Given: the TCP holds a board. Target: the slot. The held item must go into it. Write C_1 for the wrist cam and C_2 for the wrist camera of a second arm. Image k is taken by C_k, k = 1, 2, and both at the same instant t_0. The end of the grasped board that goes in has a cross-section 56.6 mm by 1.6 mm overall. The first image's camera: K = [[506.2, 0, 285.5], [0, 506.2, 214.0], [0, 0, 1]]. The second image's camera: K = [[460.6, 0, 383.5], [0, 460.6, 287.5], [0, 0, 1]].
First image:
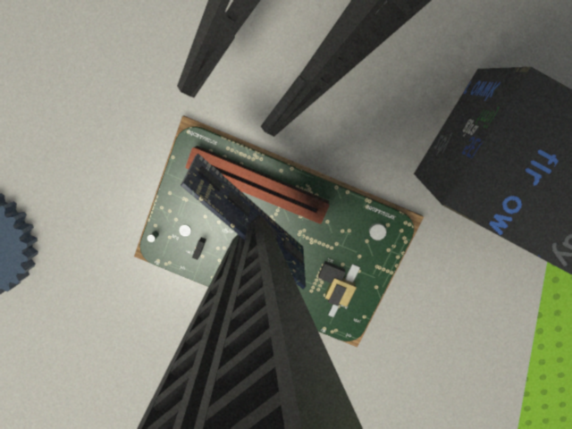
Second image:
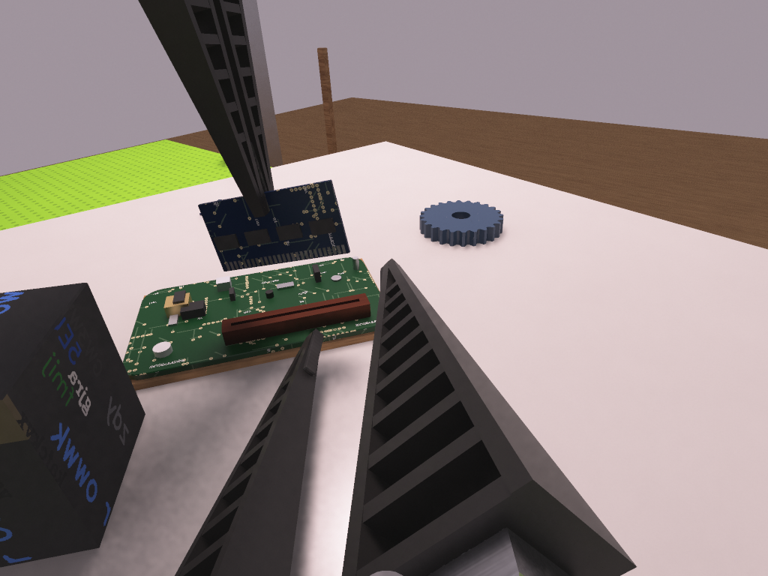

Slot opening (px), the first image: (257, 186)
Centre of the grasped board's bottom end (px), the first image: (251, 202)
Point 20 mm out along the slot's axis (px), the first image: (251, 196)
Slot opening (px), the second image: (297, 311)
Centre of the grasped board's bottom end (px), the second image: (285, 262)
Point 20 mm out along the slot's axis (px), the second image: (290, 272)
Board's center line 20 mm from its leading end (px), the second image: (270, 216)
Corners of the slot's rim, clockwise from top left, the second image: (231, 323), (358, 298), (359, 301), (231, 325)
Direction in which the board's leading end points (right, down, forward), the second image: [0.21, 0.88, 0.43]
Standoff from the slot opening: 24.9 mm
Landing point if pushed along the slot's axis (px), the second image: (294, 311)
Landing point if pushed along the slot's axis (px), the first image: (259, 189)
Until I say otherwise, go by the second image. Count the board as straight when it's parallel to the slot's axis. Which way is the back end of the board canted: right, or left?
It's canted left.
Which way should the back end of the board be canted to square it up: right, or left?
It should be canted right.
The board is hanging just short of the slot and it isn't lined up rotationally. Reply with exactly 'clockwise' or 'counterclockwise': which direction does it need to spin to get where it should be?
counterclockwise
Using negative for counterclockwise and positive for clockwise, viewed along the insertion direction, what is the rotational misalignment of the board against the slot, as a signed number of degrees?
+23°
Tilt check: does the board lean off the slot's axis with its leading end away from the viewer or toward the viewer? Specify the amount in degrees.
Toward, 8°
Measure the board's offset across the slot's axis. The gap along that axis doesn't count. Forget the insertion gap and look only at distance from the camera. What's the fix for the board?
Move it toward the camera.
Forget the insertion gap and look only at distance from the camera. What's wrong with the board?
Too far from the camera.
